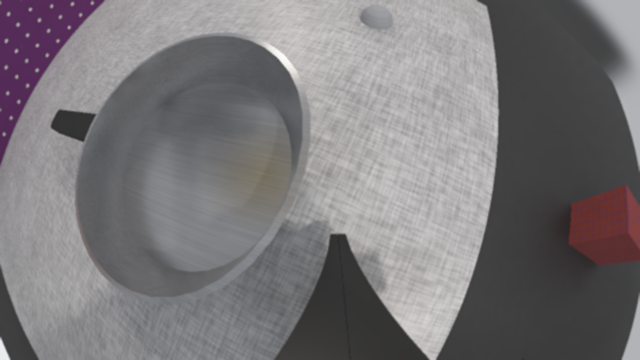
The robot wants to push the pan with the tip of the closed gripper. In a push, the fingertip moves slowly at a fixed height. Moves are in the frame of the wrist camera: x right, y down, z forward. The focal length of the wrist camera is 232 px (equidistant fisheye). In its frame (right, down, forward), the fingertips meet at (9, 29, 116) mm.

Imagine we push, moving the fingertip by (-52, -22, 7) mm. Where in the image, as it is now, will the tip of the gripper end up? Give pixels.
(242, 192)

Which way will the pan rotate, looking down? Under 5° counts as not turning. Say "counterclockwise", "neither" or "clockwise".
neither

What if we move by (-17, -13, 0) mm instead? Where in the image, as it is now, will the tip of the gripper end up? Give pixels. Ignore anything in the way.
(304, 210)

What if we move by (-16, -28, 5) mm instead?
(306, 181)

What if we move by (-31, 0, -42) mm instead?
(256, 264)

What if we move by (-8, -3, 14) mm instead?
(321, 225)

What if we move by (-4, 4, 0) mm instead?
(330, 243)
